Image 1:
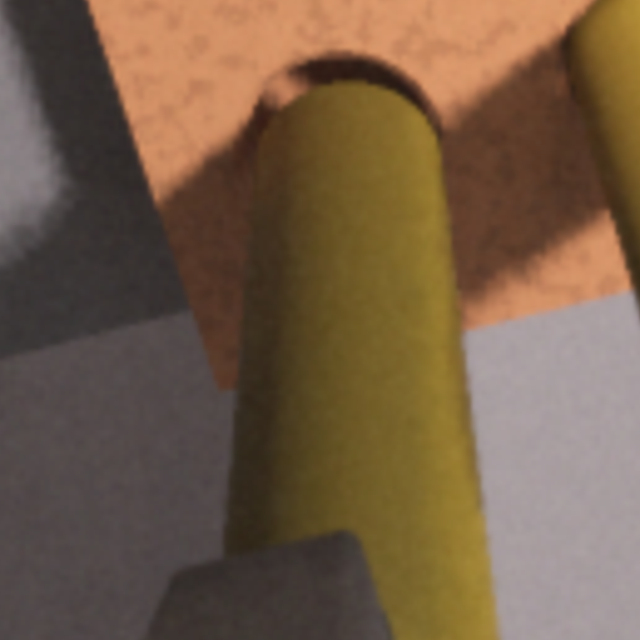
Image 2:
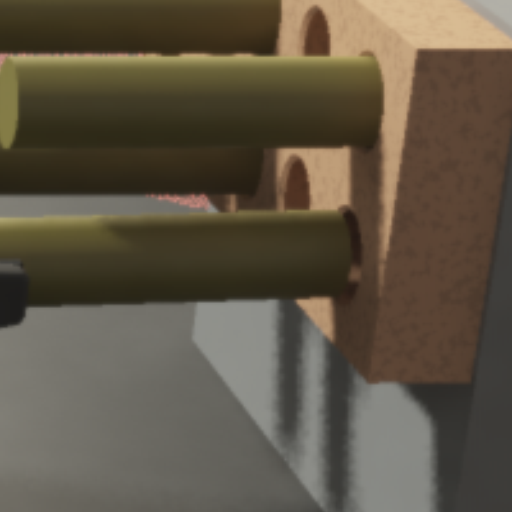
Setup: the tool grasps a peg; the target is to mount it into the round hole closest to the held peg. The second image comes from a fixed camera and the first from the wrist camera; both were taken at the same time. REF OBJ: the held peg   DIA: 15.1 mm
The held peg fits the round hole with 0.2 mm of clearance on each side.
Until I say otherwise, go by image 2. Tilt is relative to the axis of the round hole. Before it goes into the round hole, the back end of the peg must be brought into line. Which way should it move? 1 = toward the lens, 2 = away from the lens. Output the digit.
2

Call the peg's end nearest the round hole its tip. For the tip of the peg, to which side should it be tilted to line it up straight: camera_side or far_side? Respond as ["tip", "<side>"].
["tip", "camera_side"]

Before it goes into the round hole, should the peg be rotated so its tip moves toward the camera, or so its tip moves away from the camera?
It should be rotated so its tip moves toward the camera.

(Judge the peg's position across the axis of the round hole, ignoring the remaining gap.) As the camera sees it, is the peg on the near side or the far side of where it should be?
the near side

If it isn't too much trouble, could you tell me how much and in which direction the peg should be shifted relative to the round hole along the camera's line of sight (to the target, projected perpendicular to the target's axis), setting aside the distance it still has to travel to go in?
0.8 mm away from the camera

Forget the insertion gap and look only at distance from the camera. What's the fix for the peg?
Move it away from the camera.
